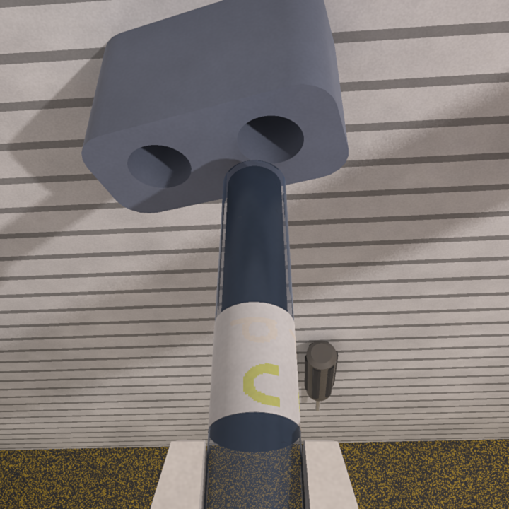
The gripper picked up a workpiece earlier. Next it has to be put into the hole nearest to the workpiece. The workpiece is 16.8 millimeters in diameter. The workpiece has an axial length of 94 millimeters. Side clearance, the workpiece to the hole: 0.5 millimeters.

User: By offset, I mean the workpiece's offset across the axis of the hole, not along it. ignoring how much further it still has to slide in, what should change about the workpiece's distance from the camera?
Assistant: make it closer
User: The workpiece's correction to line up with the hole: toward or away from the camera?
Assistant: Toward
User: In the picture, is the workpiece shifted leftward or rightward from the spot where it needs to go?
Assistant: It's shifted leftward.
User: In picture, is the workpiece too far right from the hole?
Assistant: No
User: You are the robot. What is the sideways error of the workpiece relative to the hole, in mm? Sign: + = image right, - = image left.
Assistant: -4.4 mm
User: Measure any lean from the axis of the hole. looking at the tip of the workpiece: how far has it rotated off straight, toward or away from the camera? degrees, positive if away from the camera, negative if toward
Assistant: +10°
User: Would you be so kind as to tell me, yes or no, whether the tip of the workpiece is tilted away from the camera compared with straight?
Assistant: Yes
